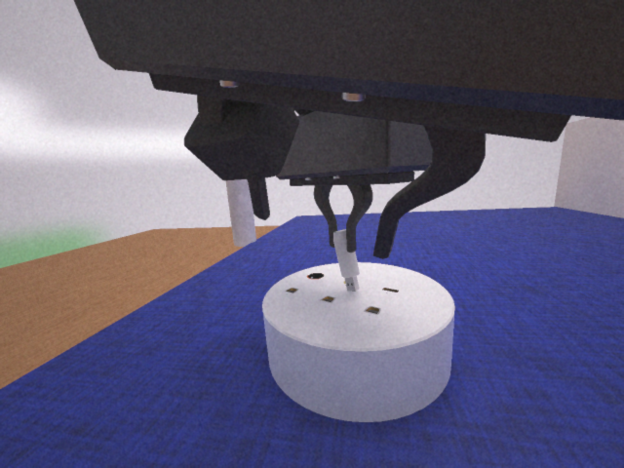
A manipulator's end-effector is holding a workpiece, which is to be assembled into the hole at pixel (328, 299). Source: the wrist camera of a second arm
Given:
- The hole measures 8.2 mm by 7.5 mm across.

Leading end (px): (354, 289)
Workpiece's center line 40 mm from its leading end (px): (343, 240)
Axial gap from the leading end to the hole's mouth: 2 mm
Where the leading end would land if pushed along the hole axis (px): (354, 292)
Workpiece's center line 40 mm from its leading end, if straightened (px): (352, 240)
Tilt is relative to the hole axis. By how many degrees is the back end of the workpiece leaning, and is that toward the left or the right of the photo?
10°, toward the left.
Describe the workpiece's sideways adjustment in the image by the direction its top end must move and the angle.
Right, 10°
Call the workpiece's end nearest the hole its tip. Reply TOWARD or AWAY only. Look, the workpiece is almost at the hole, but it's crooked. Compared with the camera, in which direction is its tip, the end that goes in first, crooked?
TOWARD
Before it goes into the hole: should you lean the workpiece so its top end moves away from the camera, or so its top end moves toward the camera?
toward
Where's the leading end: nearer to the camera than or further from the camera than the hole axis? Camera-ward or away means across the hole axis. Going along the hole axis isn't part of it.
Further
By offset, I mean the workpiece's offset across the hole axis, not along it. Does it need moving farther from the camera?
No.
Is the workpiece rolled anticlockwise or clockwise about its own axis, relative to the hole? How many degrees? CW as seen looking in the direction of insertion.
Unclear from this view: probably between 32° clockwise and 14° anticlockwise. I'd look again from closer, or from another side.
